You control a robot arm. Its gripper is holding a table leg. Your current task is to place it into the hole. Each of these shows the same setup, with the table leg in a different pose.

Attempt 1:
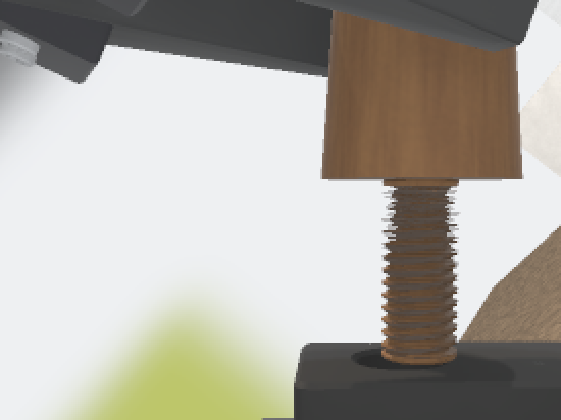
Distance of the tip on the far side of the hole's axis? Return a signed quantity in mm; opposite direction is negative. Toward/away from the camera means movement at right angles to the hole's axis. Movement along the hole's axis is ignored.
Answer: 0.4

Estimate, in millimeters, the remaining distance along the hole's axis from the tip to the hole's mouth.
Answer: 0.1 mm

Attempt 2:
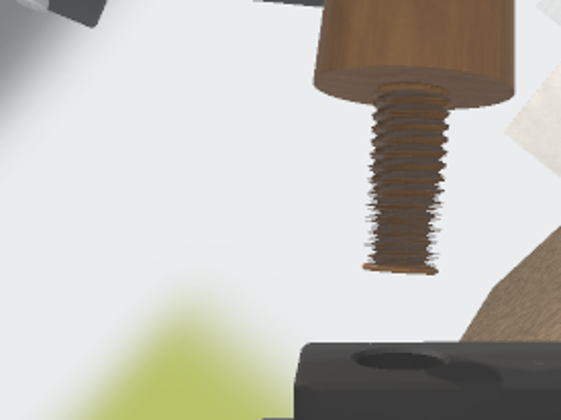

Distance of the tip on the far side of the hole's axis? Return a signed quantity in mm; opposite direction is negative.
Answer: -0.7

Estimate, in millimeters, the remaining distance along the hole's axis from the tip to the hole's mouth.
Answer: 11.2 mm
